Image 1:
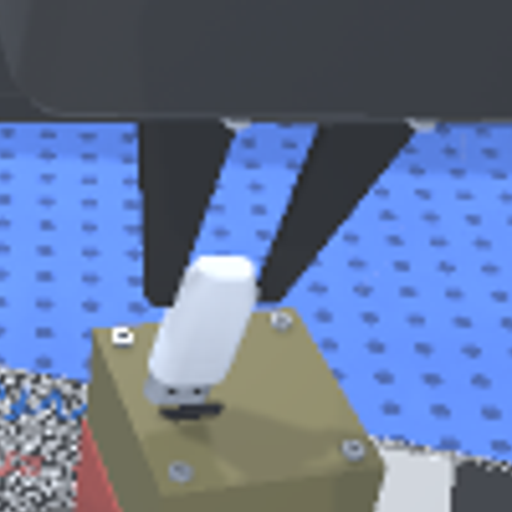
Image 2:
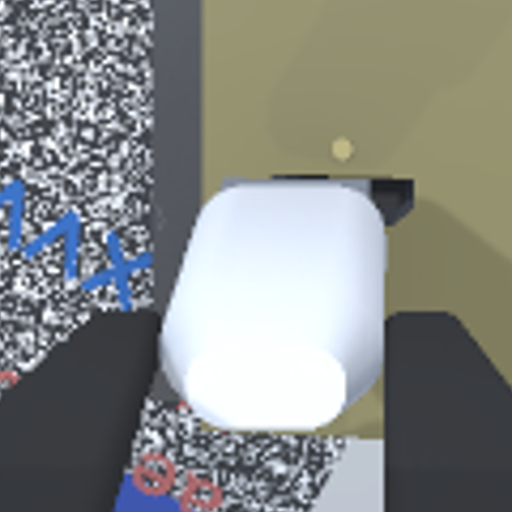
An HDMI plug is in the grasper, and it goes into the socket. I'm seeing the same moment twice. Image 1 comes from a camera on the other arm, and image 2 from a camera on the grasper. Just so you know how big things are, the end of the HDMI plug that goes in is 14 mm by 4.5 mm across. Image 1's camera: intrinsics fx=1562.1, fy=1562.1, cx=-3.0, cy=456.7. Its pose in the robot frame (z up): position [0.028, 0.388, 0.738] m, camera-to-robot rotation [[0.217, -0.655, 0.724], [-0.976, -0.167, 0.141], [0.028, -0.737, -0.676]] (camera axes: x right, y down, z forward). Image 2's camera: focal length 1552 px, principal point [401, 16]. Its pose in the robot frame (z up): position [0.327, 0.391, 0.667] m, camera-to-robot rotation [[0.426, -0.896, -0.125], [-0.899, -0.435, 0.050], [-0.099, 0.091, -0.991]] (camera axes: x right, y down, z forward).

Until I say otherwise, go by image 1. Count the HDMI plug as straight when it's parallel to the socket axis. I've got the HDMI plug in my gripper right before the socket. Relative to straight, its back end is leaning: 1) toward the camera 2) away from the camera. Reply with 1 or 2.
1
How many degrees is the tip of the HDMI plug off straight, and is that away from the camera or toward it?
6°, away from the camera
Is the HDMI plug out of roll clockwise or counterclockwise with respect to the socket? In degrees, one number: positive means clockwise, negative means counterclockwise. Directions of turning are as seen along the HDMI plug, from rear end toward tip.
0
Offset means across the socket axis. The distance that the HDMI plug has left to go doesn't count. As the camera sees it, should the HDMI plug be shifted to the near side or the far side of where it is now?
the far side
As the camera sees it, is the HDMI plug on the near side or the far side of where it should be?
the near side
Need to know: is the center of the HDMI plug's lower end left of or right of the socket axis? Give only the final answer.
left
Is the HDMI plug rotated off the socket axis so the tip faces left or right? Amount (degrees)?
left, 9°
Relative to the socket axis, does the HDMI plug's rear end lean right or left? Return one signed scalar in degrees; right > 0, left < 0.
9
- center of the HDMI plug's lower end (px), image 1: [176, 397]
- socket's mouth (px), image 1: [192, 411]
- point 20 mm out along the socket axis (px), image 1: [203, 339]
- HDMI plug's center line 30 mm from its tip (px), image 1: [213, 297]
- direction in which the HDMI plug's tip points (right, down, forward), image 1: [-0.16, 0.64, 0.75]
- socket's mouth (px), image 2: [342, 200]
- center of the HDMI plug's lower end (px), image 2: [296, 199]
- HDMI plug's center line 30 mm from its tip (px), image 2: [274, 335]
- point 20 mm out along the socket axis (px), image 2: [310, 249]
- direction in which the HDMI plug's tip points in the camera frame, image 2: [-0.01, -0.24, 0.97]
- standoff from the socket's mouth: 0.4 cm
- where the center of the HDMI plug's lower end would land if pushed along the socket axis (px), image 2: [303, 191]
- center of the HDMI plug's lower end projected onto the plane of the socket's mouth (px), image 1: [174, 411]
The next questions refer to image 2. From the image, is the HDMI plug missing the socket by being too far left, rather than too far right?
Yes
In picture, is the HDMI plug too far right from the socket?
No
